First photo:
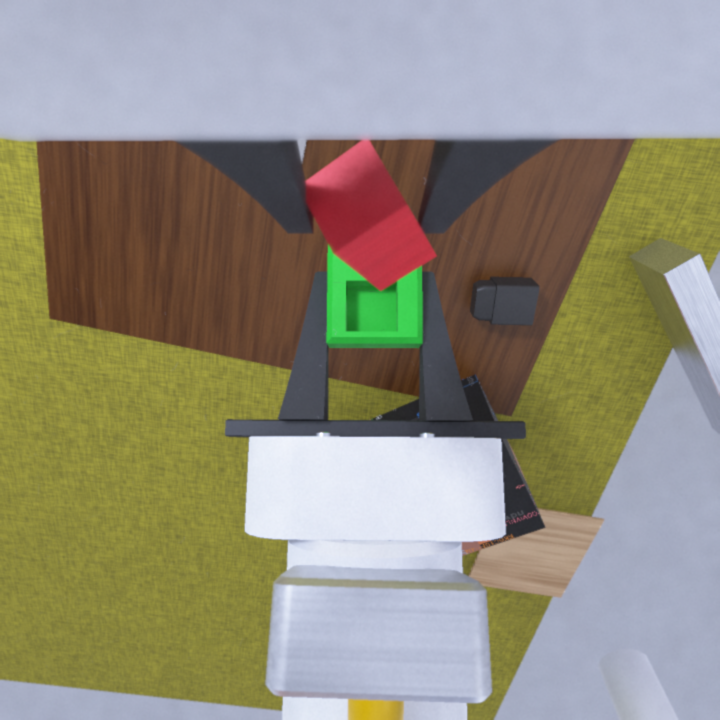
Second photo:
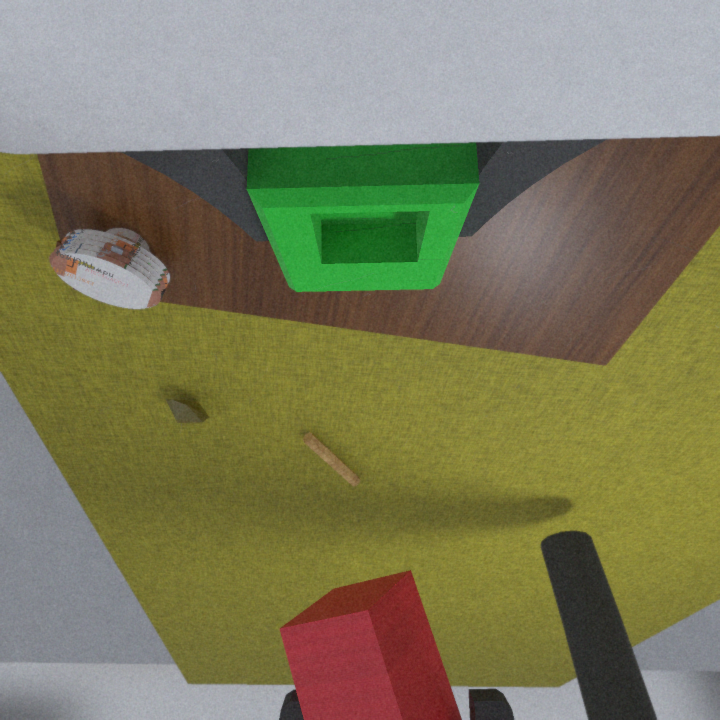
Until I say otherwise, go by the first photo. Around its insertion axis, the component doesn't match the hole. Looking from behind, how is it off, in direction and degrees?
Counter-clockwise by 28°

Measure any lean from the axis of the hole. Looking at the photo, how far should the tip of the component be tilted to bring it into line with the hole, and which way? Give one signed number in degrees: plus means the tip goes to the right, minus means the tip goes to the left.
-18°

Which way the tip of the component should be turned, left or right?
It should be turned to the left.

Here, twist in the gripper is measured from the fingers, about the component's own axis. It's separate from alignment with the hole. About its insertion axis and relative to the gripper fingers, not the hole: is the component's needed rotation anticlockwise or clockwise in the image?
clockwise

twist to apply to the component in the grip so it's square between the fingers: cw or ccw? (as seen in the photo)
cw

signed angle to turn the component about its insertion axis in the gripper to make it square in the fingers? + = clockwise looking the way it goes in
+28°

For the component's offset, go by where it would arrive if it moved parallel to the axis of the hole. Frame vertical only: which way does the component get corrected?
Toward the bottom

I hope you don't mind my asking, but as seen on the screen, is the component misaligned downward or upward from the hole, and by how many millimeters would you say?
Upward, 2 mm

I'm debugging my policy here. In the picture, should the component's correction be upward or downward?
Downward

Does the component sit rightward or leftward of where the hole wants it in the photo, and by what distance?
Rightward, 4 mm
